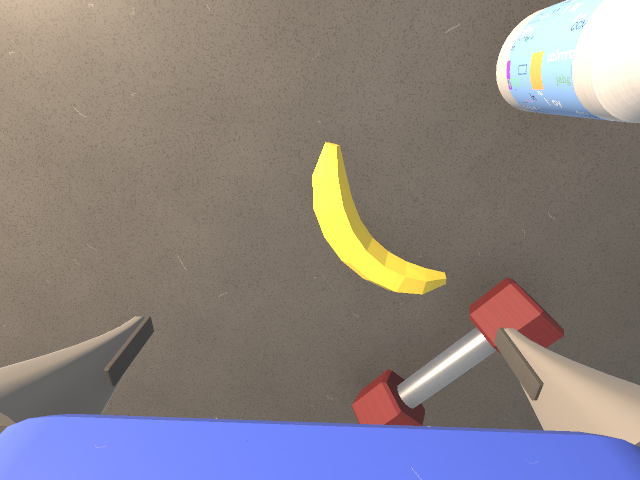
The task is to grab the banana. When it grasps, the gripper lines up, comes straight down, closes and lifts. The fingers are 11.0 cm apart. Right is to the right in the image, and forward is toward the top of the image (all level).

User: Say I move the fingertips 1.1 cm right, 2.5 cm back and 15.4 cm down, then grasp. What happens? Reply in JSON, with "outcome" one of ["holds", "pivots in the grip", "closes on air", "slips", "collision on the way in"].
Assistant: {"outcome": "slips"}

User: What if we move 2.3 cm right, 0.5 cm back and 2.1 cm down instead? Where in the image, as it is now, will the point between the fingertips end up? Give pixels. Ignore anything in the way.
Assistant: [383, 302]

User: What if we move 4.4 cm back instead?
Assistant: [322, 423]

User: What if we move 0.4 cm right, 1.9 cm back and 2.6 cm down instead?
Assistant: [333, 324]

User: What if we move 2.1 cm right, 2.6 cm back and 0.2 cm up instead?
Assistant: [385, 395]

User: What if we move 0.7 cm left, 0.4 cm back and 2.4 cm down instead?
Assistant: [307, 296]

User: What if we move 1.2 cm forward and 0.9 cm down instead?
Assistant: [323, 280]

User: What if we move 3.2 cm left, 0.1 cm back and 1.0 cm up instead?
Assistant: [214, 353]

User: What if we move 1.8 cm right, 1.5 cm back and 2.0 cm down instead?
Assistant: [370, 328]
